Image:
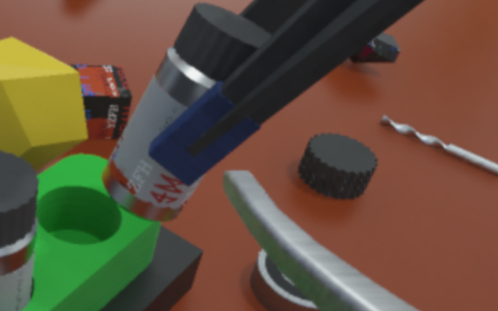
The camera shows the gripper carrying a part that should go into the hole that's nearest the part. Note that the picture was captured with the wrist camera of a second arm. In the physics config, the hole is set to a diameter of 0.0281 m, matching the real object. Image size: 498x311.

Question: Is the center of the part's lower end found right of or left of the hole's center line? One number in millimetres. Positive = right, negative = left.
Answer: 17.2
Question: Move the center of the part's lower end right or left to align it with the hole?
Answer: Left
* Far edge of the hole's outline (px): [85, 186]
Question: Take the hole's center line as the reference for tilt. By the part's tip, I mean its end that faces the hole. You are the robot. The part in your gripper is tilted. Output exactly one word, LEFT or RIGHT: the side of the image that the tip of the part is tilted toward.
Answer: LEFT
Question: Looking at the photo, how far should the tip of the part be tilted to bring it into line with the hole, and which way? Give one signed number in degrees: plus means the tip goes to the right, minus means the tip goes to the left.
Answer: 16°
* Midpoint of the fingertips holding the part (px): [174, 132]
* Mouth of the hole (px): [78, 213]
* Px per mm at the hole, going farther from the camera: 2.1
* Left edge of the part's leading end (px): [105, 182]
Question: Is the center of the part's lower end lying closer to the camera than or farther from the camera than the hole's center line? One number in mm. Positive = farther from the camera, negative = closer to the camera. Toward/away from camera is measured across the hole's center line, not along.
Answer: -3.7
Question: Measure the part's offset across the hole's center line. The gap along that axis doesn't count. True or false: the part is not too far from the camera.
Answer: True
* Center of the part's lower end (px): [138, 196]
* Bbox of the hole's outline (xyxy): [35, 185, 121, 244]
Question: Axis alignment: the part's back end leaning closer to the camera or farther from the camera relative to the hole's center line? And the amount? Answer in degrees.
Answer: 8° farther
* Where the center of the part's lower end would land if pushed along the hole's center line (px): [130, 231]
